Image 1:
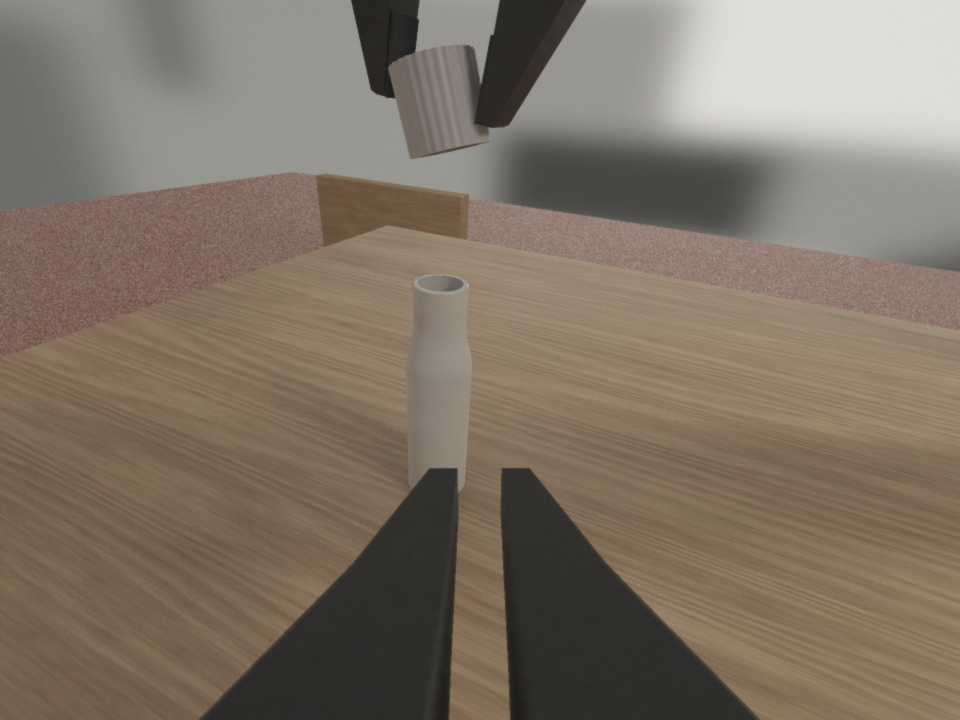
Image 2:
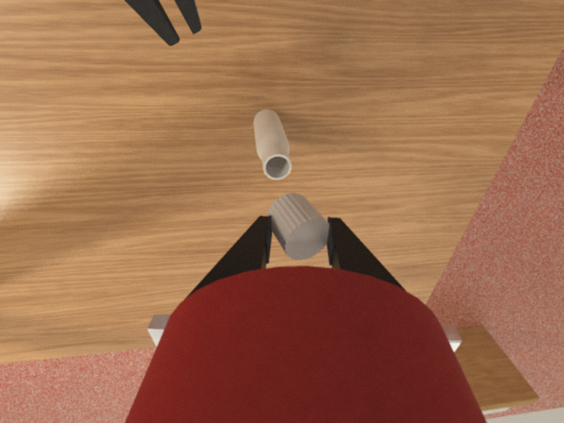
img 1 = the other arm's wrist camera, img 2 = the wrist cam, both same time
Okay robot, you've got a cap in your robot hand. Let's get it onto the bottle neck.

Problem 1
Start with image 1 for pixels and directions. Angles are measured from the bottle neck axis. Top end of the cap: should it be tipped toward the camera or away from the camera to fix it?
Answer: toward

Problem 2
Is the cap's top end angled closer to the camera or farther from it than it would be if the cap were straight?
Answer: It's angled farther from the camera.

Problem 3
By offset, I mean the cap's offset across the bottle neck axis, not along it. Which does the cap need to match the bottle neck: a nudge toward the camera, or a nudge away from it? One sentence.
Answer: It needs a nudge toward the camera.

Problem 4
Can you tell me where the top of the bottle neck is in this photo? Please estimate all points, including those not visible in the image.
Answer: (440, 283)

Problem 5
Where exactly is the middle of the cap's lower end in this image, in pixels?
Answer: (450, 150)

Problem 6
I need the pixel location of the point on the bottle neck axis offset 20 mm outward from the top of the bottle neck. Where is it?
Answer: (442, 222)

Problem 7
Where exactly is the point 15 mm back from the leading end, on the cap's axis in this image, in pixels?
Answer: (438, 94)

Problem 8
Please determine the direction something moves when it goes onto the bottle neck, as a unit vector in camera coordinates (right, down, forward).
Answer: [-0.06, 0.87, 0.50]

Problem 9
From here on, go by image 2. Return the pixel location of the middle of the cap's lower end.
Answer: (288, 213)

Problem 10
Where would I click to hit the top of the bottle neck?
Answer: (277, 167)

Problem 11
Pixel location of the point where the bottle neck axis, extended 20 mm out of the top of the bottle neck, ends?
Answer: (281, 183)

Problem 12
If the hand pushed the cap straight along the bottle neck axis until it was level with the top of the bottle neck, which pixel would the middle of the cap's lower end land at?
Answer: (279, 177)

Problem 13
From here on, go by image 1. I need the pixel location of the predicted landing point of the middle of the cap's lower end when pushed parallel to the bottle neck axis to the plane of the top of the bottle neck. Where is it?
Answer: (447, 276)

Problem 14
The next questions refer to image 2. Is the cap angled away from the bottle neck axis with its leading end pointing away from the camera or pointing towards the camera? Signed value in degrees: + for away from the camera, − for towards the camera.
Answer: -3
